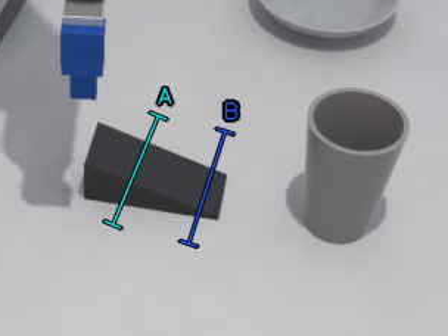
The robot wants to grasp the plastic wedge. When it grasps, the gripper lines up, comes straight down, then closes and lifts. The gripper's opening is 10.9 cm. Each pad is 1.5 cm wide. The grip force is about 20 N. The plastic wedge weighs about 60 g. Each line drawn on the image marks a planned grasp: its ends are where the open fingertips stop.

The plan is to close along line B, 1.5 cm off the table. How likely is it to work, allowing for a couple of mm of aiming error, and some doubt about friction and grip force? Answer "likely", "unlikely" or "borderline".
unlikely
